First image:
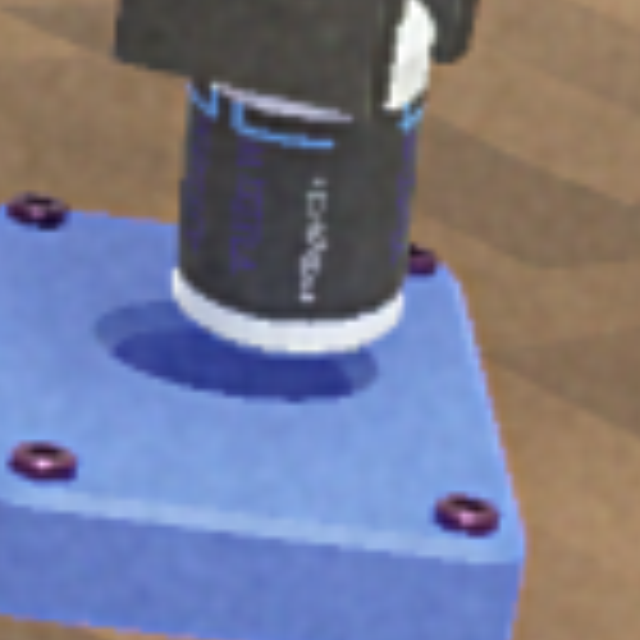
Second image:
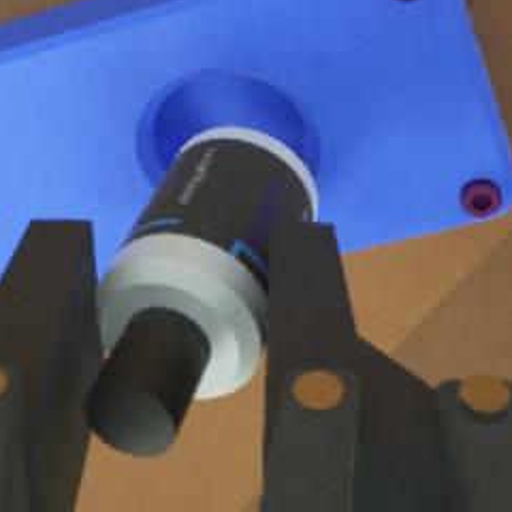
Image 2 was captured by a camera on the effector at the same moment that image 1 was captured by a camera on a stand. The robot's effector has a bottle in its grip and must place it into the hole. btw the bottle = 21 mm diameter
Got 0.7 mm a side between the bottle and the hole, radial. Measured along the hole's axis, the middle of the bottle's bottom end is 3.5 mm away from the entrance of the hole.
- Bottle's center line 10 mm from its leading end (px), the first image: [295, 215]
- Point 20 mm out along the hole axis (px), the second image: [211, 240]
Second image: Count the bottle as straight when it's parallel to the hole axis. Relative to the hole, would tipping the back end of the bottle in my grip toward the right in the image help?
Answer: Yes
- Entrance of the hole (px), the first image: [237, 350]
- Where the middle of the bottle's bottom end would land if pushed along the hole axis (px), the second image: [250, 168]
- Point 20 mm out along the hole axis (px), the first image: [268, 140]
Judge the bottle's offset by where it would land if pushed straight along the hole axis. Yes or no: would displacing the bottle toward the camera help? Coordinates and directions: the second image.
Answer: Yes
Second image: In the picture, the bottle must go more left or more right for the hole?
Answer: More left
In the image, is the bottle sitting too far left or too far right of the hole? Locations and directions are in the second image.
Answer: Right
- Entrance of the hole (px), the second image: [228, 148]
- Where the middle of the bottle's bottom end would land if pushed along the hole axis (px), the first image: [280, 349]
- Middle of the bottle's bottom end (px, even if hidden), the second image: [248, 183]
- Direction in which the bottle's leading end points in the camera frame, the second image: [0.26, -0.44, 0.86]
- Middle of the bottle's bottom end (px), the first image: [286, 312]
